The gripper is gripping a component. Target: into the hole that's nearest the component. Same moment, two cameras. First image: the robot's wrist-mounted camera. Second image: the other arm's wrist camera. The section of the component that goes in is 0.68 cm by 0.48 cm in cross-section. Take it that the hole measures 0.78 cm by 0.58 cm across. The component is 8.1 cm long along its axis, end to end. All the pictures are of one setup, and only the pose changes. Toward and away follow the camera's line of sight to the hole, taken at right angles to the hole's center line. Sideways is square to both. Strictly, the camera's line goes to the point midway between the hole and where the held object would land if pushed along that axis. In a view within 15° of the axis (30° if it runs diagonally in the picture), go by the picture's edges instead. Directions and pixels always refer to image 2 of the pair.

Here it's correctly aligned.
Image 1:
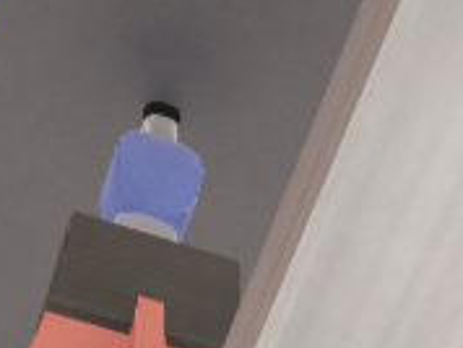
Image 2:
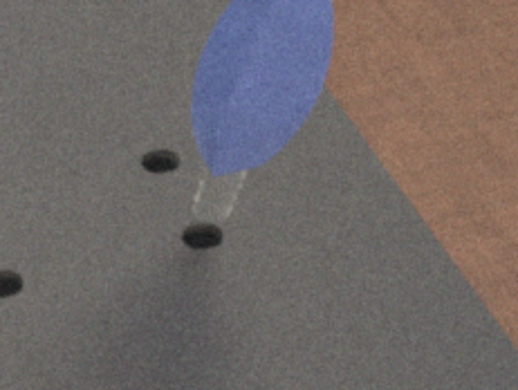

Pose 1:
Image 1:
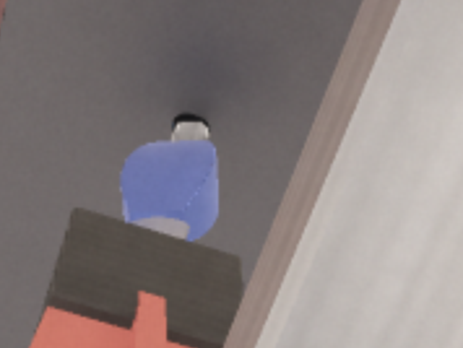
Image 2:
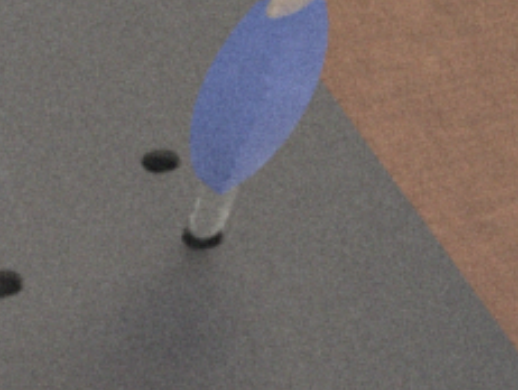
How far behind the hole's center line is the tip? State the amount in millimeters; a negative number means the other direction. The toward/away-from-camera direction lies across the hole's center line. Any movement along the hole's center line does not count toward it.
-0.4

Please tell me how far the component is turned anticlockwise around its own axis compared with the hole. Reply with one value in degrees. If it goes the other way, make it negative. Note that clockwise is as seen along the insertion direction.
22
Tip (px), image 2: (205, 226)
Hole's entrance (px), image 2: (202, 236)
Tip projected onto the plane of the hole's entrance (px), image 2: (201, 237)
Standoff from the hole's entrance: 3.2 mm

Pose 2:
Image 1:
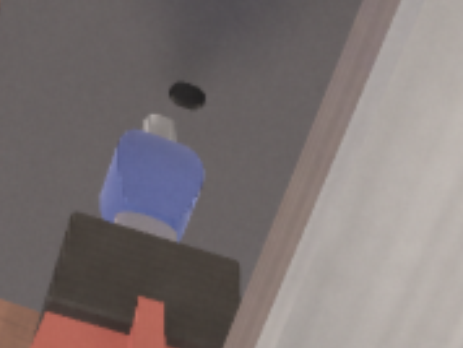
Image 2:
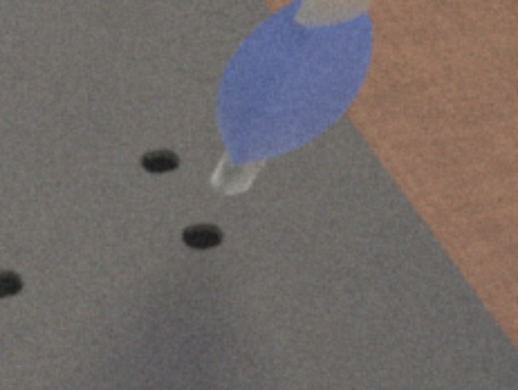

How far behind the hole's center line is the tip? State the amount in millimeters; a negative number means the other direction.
3.1

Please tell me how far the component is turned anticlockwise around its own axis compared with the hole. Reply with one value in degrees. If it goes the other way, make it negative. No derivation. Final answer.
-2
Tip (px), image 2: (229, 182)
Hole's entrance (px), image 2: (202, 236)
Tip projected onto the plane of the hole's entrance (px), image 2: (213, 225)
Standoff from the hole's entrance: 11.6 mm

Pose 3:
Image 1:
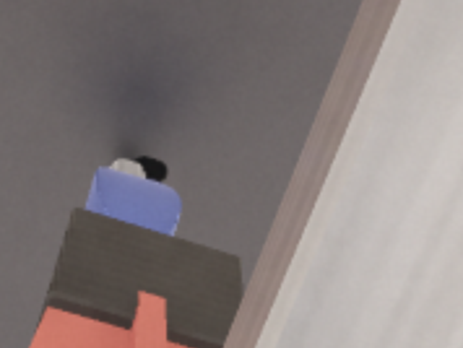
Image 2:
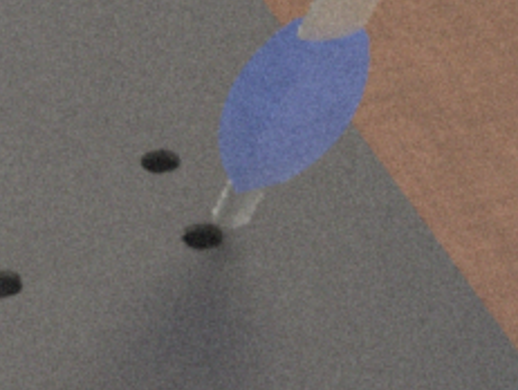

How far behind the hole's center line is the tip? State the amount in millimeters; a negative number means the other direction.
2.9

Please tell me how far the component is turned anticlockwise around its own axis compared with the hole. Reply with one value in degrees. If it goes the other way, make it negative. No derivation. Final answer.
0
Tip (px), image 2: (230, 216)
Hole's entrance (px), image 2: (202, 236)
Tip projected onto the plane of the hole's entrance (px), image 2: (225, 230)
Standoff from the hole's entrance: 4.0 mm

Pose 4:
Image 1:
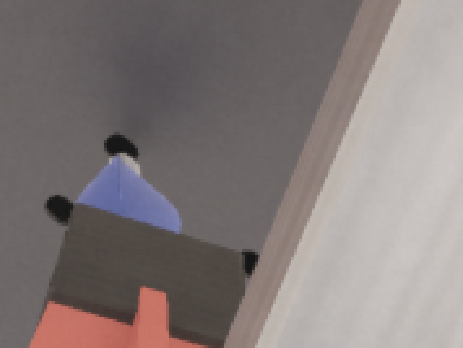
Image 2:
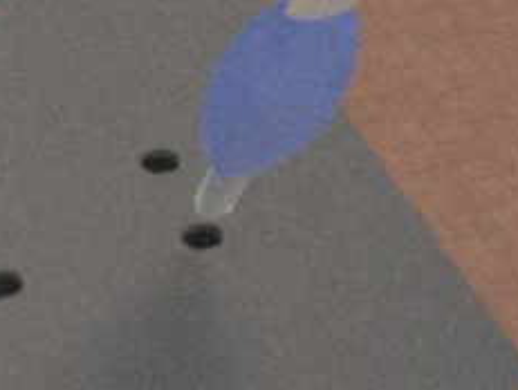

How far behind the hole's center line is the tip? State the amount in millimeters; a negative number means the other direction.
-1.6

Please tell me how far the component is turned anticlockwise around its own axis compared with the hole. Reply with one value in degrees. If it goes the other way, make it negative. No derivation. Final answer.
0
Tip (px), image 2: (211, 205)
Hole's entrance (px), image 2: (202, 236)
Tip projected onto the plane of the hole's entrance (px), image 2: (199, 242)
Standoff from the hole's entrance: 9.8 mm
